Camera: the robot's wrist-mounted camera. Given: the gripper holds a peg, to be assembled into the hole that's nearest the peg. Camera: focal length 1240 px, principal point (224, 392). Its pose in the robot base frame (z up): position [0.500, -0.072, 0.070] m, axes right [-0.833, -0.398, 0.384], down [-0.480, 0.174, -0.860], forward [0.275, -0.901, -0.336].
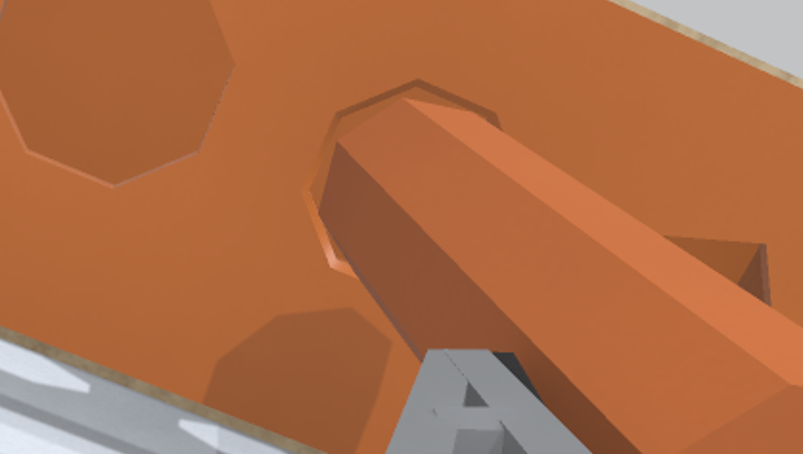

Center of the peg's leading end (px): (412, 193)
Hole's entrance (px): (411, 192)
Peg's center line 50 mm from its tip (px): (601, 376)
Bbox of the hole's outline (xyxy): [314, 93, 509, 285]
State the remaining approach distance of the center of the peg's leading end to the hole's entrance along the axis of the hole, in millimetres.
Can't tell exactly from nearly end-on: about 9 to 26 mm. A look from the side would help.
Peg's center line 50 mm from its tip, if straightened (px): (499, 336)
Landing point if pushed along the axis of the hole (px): (397, 170)
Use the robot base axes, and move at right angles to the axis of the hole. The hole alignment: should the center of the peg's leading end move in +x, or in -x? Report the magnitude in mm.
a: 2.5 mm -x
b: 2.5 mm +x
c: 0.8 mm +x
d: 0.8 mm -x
a
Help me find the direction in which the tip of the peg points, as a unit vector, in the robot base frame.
[0.57, -0.82, 0.00]
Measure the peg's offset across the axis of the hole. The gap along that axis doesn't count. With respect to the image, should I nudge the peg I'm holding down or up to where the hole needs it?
down
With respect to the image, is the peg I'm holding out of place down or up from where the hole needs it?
up
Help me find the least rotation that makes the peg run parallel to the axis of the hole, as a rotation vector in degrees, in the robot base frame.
[0, 0, -10]
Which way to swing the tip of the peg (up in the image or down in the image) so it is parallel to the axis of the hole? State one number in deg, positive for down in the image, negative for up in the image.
4
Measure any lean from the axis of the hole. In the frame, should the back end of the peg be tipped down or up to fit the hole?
up
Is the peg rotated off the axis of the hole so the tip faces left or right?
Left
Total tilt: 10°
